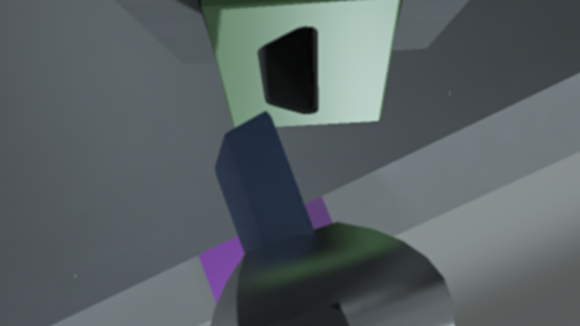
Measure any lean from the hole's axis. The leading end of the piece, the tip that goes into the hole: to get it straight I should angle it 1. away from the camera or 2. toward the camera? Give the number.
1
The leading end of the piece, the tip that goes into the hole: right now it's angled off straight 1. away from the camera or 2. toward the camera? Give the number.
2
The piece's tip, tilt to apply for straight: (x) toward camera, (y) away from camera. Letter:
y
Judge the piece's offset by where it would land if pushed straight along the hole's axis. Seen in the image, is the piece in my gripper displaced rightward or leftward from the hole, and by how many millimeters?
Leftward, 9.8 mm
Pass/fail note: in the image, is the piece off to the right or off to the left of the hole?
Off to the left
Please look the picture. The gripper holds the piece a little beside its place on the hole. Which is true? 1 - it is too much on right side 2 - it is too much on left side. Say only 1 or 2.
2
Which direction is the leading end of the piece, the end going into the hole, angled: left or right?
left
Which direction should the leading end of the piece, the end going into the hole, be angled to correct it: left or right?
right
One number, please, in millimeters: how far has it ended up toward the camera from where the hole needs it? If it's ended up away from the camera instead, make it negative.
+1.5 mm
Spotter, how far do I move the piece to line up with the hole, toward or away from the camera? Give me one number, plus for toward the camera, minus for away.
-1.5 mm
